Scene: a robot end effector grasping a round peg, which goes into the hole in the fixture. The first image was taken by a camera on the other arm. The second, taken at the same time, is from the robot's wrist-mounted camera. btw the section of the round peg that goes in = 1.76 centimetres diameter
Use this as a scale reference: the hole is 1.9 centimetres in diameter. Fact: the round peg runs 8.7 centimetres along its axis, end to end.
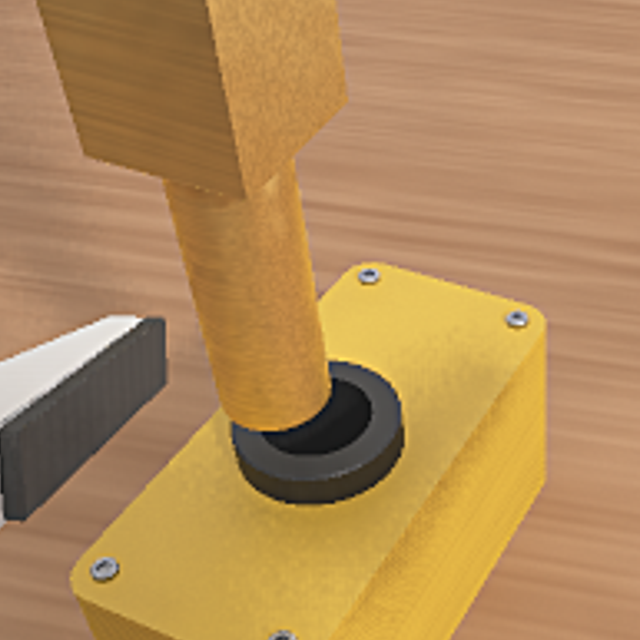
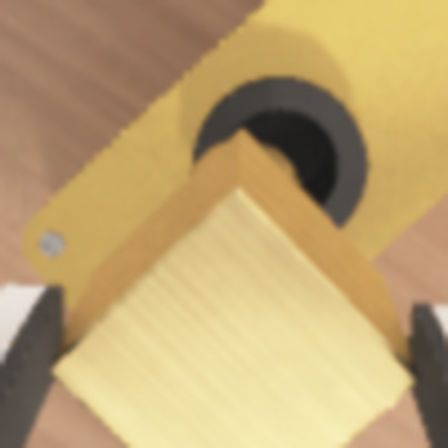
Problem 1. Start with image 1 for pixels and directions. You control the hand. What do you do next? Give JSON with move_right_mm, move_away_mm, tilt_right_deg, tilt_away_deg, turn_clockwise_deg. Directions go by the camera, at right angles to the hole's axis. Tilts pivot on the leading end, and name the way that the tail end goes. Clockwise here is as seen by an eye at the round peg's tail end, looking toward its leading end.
{"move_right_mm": 5.6, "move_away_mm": 4.0, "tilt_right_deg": 0, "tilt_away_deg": 2, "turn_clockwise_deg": 0}
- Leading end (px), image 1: [275, 390]
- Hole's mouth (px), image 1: [316, 415]
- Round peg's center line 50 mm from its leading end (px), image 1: [218, 121]
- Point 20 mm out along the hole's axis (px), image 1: [299, 325]
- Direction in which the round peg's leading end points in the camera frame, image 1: [0.01, 0.71, 0.70]
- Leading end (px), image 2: [242, 196]
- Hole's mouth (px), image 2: [280, 166]
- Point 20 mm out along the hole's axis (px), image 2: [283, 183]
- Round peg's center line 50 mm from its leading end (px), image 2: [238, 275]
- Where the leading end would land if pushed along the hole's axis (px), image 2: [243, 186]
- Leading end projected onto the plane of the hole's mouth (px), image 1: [285, 438]
